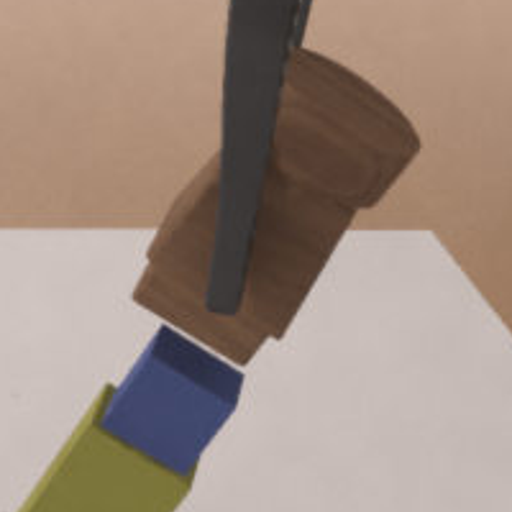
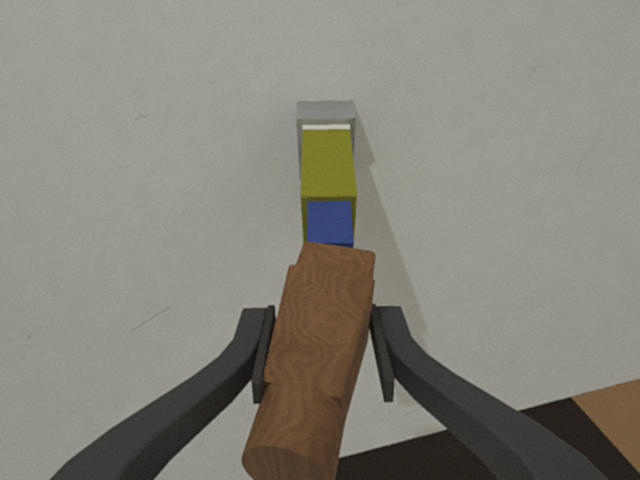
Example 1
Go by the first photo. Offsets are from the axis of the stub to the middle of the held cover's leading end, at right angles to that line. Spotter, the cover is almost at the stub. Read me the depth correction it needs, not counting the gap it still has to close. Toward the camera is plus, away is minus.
+1.3 mm
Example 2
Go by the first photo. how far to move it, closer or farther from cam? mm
closer, 1.3 mm
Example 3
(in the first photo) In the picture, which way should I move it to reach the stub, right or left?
right
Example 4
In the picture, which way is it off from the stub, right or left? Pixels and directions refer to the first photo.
left
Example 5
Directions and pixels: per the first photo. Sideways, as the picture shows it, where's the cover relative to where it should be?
Too far left
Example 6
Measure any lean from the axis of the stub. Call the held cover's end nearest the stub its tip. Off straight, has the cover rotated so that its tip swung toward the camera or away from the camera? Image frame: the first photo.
Away from the camera
